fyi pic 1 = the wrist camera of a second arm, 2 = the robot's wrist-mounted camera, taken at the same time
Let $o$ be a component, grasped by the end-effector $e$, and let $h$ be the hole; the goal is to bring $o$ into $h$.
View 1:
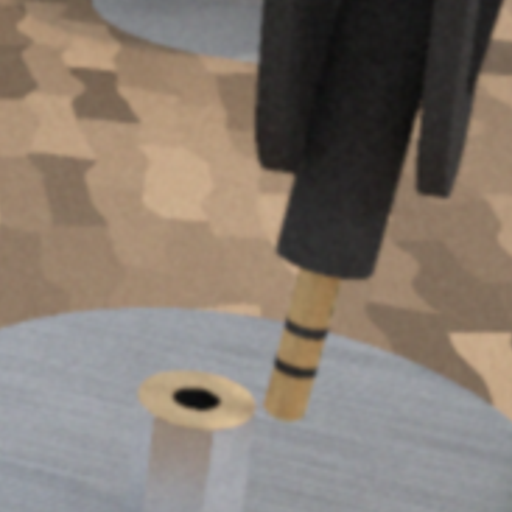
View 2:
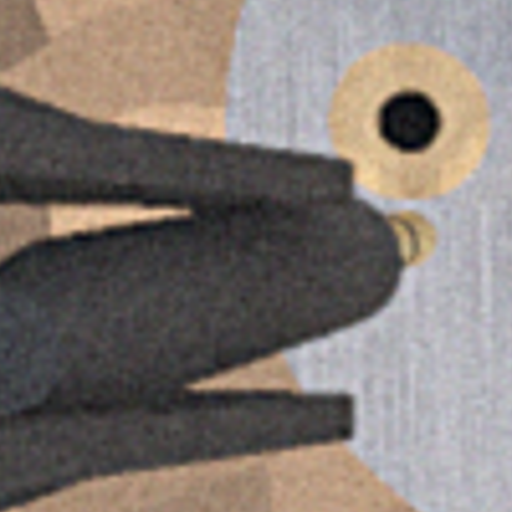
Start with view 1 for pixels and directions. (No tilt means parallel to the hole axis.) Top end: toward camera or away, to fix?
toward
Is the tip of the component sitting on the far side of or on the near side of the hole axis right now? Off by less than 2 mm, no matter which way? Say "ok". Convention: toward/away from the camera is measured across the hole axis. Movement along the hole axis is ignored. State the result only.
ok
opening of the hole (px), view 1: [196, 399]
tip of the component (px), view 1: [282, 415]
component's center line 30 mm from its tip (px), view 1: [375, 71]
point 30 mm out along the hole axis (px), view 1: [239, 63]
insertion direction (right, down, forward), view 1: [-0.04, 0.92, 0.39]
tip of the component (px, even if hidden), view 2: [410, 237]
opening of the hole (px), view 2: [409, 121]
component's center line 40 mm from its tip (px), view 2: [107, 318]
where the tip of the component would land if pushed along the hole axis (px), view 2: [413, 237]
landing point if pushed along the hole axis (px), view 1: [281, 419]
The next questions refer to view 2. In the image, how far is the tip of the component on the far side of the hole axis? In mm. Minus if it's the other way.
-0.5
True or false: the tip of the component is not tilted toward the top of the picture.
False
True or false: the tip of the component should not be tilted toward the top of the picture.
True
